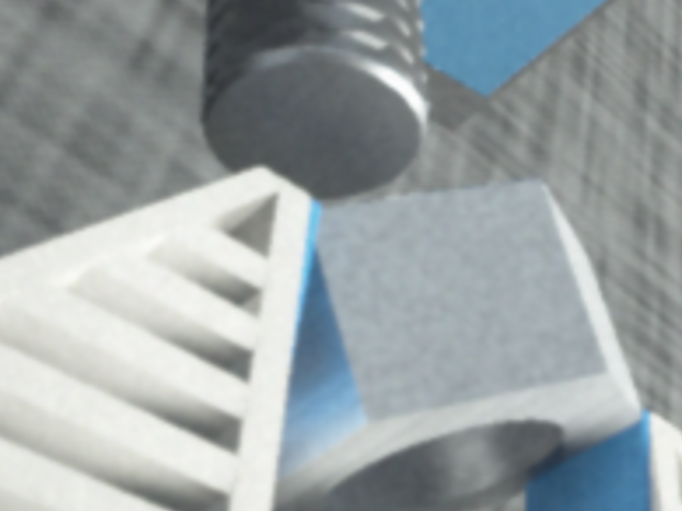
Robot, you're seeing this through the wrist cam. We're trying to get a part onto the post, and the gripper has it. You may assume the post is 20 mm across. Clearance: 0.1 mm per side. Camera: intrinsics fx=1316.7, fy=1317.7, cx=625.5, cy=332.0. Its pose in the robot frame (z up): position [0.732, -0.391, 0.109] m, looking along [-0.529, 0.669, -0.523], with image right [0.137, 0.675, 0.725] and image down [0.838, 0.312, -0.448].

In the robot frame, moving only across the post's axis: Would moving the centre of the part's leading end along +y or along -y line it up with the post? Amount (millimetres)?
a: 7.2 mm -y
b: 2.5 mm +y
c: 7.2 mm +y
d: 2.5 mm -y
a

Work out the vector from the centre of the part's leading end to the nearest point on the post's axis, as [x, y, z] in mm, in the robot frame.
[0.0, -7.2, -0.2]

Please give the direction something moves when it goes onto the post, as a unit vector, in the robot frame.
[-1.00, 0.00, 0.00]

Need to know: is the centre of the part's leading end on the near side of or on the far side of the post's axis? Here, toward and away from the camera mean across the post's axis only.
far side

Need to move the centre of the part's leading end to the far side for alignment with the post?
no

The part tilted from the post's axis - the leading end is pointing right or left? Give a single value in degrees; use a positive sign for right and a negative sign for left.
-13

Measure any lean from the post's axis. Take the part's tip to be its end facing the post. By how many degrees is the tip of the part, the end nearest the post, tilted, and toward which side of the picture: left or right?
13° to the left

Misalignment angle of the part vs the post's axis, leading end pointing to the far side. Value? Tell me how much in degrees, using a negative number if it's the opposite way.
-11

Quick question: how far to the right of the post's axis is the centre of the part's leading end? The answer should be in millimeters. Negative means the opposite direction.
5.8
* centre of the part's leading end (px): (390, 285)
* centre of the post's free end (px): (316, 134)
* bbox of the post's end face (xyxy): [208, 60, 421, 199]
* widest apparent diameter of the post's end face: 213 px
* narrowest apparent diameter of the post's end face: 139 px
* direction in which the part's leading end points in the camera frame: [-0.32, -0.89, 0.31]
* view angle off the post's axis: 49°
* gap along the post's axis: 13.3 mm
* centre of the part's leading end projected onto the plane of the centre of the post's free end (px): (384, 166)
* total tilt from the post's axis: 17°
